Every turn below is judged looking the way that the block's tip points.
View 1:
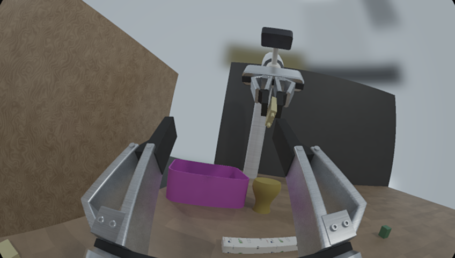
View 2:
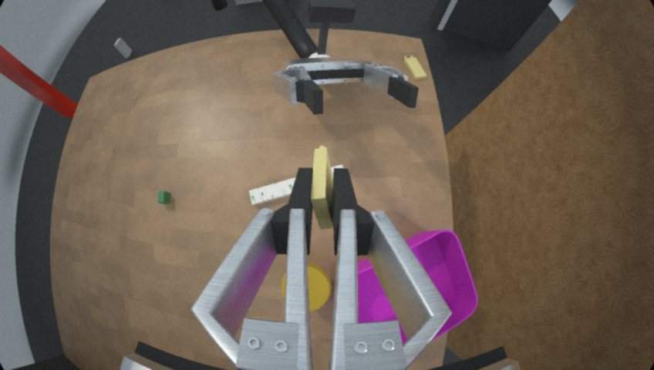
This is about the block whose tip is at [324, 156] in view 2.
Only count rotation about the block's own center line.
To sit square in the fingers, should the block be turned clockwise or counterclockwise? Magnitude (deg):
12 deg clockwise
